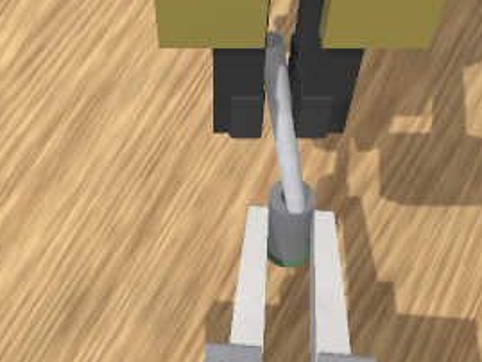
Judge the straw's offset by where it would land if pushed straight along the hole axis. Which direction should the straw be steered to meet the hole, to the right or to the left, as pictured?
It should be steered to the left.
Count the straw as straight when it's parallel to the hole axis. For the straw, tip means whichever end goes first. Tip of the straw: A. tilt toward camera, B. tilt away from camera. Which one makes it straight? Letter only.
A
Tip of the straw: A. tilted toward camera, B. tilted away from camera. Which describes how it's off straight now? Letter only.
B
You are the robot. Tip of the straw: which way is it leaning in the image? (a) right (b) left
a
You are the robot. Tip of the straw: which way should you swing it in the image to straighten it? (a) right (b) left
b
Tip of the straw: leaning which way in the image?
Right
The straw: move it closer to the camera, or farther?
Farther
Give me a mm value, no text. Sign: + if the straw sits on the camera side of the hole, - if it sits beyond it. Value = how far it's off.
4
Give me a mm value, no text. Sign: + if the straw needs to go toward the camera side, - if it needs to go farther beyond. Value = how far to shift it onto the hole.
-4
